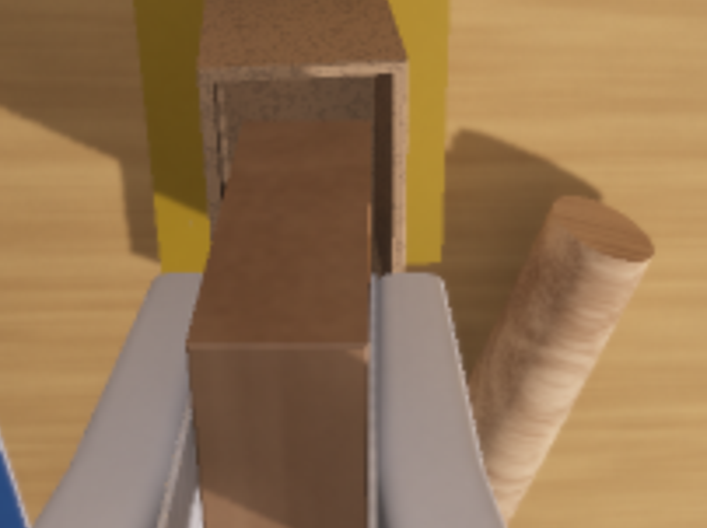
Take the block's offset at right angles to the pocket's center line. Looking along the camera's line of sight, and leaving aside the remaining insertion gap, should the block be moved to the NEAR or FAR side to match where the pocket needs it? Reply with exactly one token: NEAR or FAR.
NEAR

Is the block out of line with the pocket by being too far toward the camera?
No

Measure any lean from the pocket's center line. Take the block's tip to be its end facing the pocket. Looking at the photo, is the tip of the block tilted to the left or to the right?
To the right.
